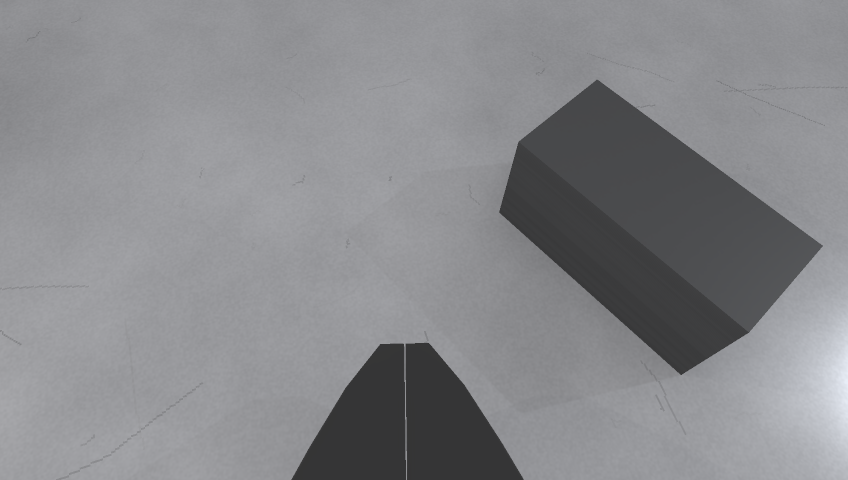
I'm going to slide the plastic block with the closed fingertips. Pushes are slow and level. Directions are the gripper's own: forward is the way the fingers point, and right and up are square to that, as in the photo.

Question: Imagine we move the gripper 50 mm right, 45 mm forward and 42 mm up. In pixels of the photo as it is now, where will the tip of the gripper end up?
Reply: [606, 119]

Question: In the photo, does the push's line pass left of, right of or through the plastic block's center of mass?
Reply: Left of it

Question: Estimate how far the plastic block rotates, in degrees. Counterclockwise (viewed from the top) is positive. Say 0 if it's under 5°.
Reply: -32

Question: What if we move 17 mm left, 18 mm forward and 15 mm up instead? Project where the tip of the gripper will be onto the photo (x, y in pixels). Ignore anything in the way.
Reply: [323, 269]
